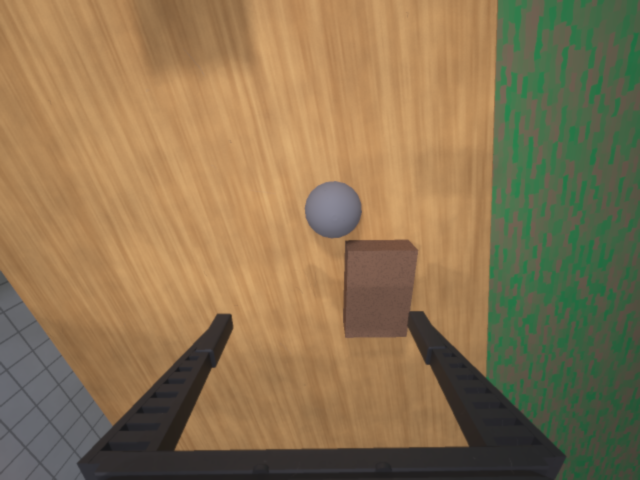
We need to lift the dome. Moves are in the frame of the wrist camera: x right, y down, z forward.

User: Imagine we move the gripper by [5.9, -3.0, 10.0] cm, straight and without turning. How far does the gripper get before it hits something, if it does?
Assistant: All the way
